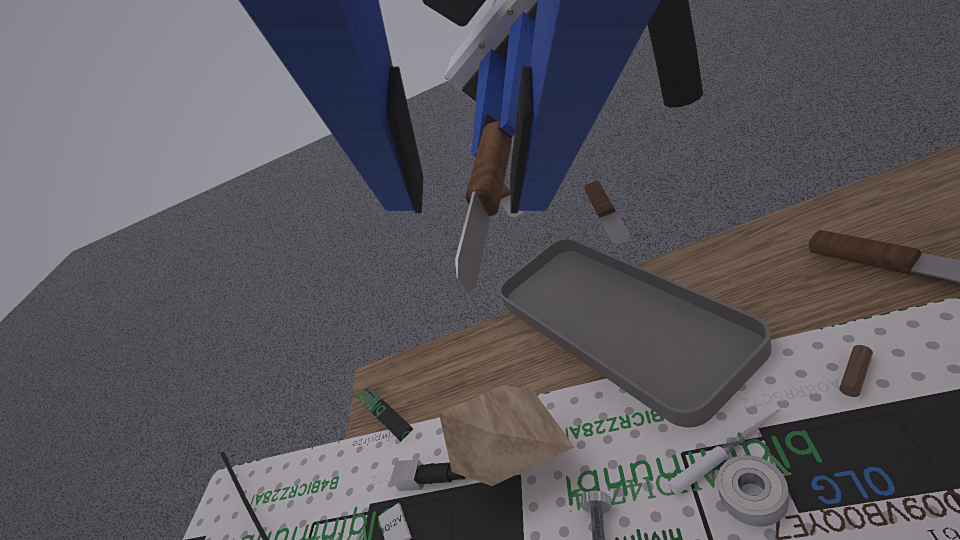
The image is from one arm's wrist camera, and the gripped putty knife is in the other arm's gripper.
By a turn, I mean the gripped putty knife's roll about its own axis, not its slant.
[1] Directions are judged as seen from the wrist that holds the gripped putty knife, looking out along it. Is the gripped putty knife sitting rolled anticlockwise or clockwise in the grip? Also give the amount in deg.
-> anticlockwise, 28 degrees
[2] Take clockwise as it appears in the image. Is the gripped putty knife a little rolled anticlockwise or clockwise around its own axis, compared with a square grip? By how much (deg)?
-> clockwise, 28 degrees
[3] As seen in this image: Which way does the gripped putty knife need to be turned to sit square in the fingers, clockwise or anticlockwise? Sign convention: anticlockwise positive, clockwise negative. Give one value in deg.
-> 28
